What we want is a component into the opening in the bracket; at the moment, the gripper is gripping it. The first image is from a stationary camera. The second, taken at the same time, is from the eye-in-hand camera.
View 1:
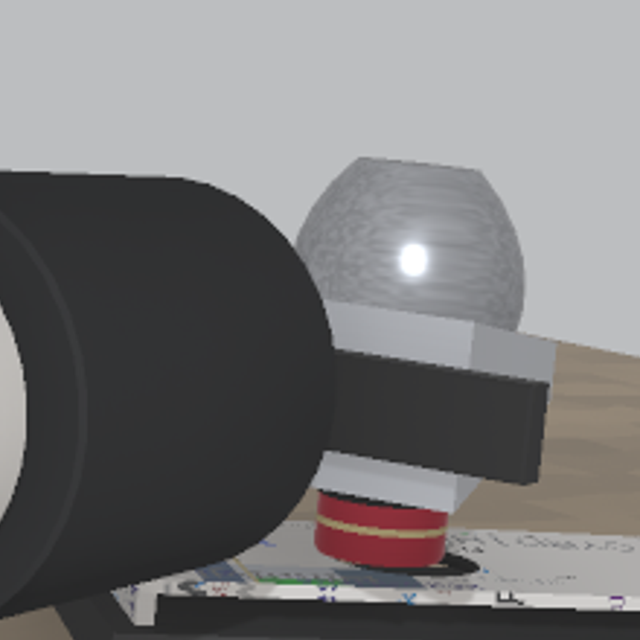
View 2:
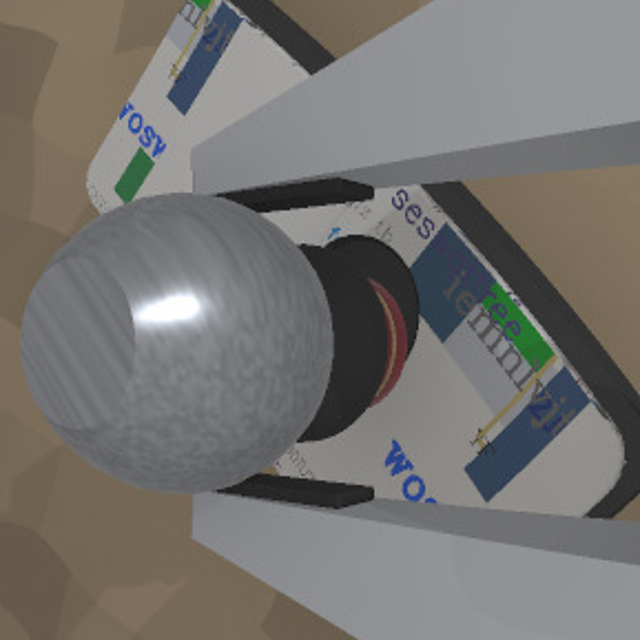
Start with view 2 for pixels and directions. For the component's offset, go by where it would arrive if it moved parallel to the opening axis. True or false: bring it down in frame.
False
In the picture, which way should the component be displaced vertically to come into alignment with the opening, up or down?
Up
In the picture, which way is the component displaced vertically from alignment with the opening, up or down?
Down
